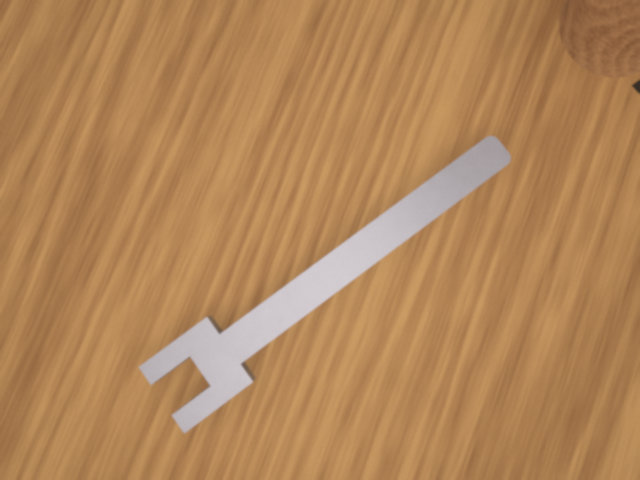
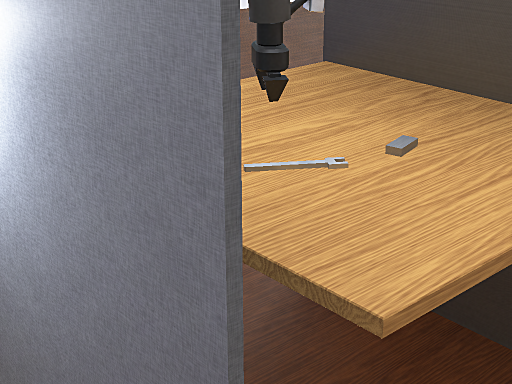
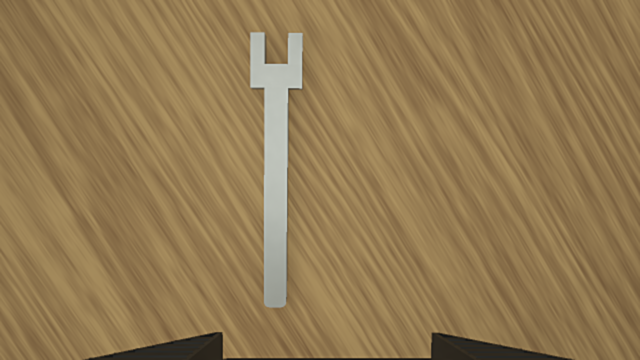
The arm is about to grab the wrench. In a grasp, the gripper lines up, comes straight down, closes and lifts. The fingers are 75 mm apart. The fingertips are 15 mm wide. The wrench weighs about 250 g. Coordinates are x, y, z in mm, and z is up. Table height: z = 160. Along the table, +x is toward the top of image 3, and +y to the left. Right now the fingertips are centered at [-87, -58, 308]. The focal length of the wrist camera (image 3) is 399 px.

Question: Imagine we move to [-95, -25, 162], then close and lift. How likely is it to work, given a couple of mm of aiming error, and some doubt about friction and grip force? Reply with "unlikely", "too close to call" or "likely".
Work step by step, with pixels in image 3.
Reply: Open fingertips: [224, 260] and [327, 260]
Their height above the table: 2 mm
Way in: clear.
The fingers overlap it by 7 mm from their tips.
Width at the pads: 15 mm
Once gripped, the pads press on it head-on.
Weight: about 250 g
Center of mass: [276, 160], 72 mm horizontally from the middle of where it's gripped
The pads can hold that.
Answer: likely

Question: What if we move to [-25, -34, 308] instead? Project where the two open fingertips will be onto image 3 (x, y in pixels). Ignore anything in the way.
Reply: [149, 182] and [365, 184]
